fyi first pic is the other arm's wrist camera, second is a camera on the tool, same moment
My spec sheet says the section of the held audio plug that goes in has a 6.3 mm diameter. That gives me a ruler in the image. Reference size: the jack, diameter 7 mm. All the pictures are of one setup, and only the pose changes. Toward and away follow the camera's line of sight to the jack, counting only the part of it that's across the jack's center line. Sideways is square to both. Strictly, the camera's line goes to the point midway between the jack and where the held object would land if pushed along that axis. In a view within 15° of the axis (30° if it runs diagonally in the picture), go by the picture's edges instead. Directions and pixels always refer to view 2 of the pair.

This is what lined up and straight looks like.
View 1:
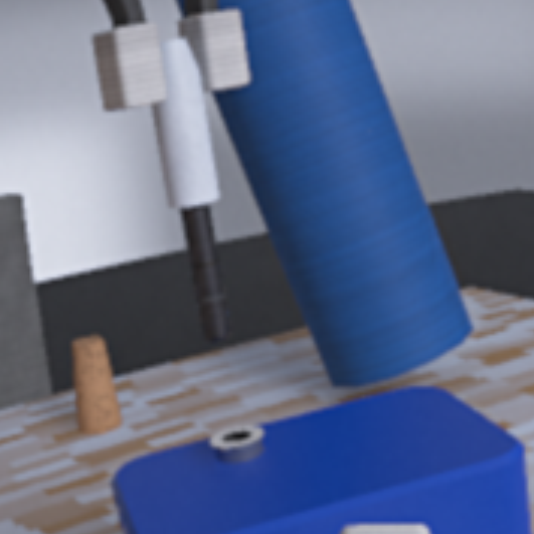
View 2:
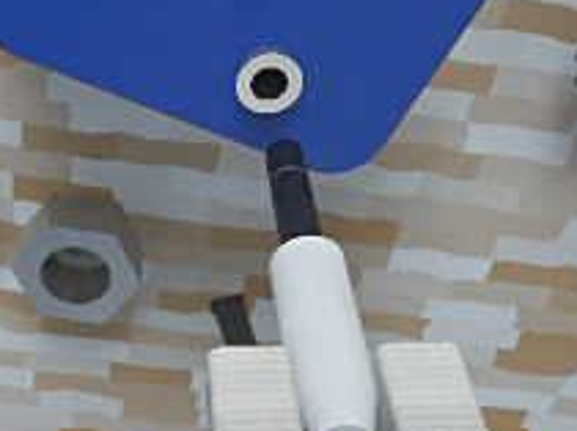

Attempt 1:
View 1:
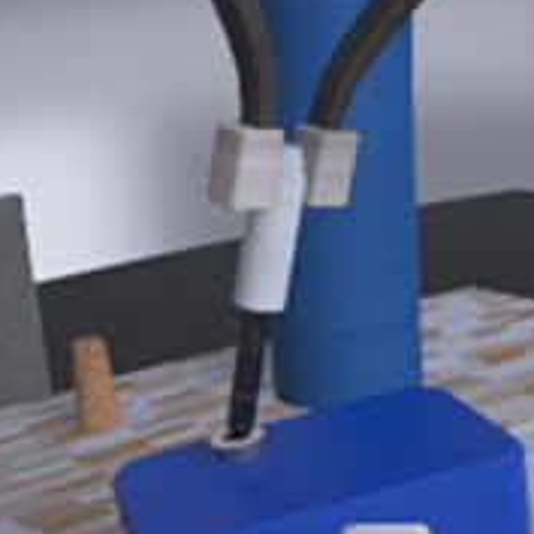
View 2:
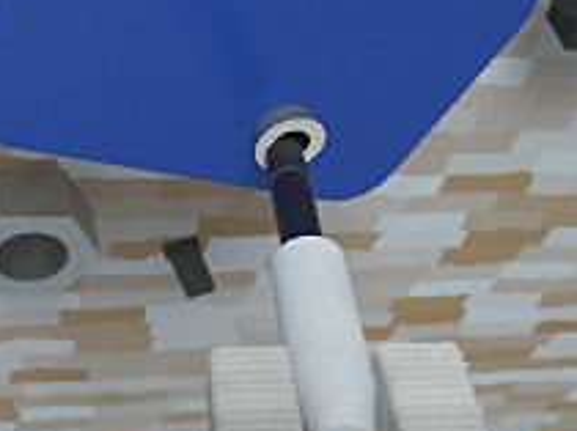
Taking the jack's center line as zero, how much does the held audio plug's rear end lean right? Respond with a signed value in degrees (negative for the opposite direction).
-5
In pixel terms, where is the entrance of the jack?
[290, 145]
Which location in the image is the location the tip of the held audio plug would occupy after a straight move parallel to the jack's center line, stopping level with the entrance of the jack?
[281, 148]

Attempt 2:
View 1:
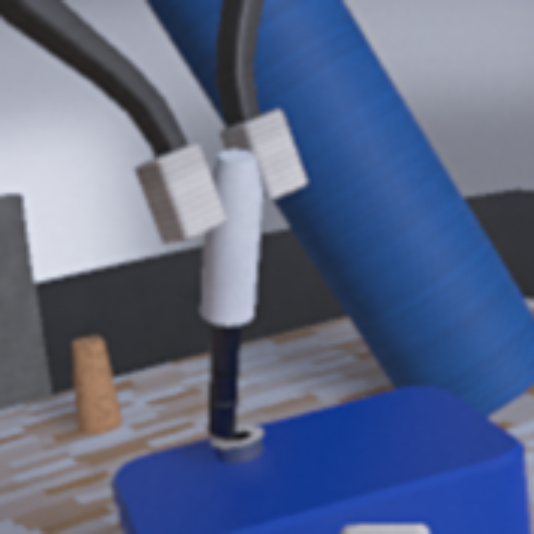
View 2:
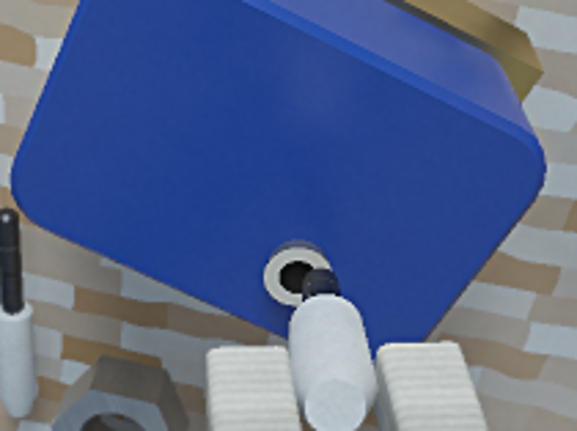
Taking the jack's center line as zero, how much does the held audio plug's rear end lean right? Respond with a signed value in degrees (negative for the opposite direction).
1
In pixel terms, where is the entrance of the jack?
[297, 277]
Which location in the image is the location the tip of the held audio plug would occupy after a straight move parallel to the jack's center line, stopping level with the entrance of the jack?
[320, 277]

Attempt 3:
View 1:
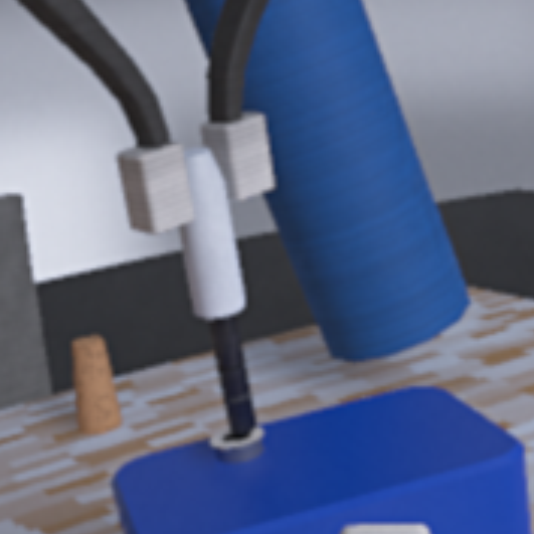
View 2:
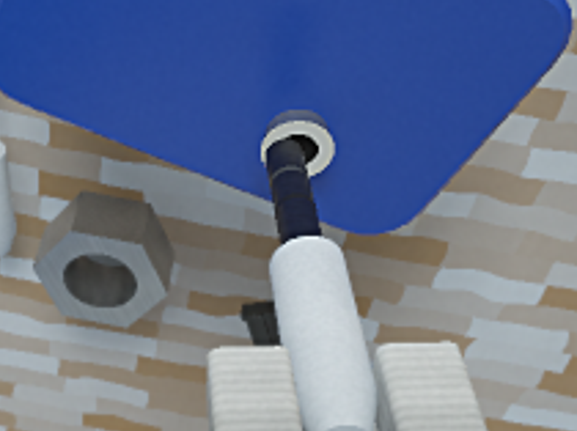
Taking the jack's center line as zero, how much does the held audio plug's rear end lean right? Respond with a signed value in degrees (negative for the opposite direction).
5
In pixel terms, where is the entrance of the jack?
[297, 150]
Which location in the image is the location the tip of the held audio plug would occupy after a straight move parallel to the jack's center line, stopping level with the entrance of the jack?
[283, 150]

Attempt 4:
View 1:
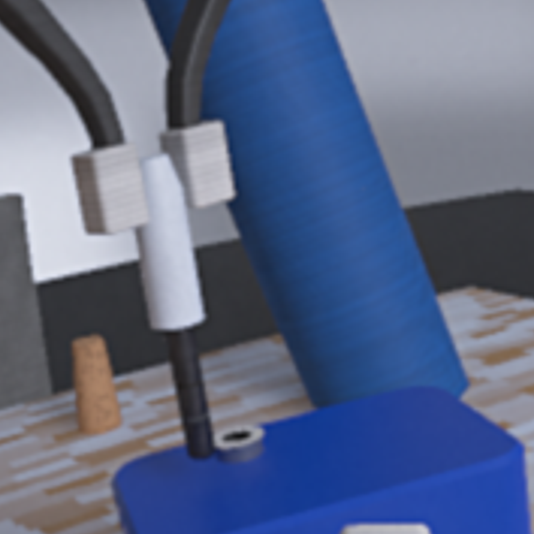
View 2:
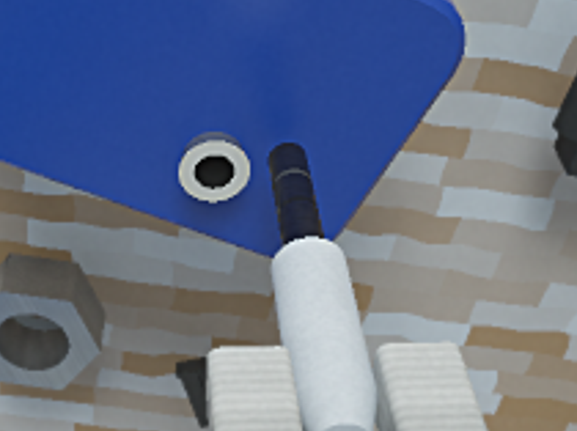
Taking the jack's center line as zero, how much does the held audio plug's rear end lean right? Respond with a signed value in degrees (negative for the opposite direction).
0
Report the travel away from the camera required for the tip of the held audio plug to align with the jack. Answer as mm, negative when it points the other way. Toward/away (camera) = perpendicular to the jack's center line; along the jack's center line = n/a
1
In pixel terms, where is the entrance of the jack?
[214, 171]
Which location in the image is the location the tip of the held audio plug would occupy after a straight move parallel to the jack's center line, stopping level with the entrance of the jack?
[286, 153]

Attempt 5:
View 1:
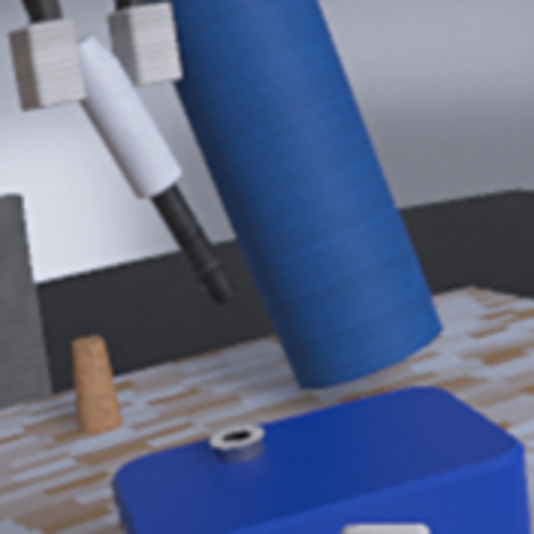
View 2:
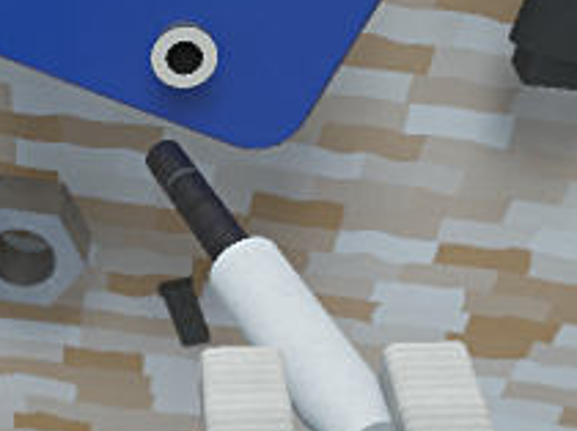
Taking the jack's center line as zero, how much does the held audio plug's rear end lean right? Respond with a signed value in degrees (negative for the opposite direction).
21
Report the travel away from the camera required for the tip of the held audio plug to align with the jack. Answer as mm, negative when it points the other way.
-1
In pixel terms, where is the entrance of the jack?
[184, 58]
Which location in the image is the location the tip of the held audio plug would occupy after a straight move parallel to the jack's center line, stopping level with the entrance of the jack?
[157, 63]
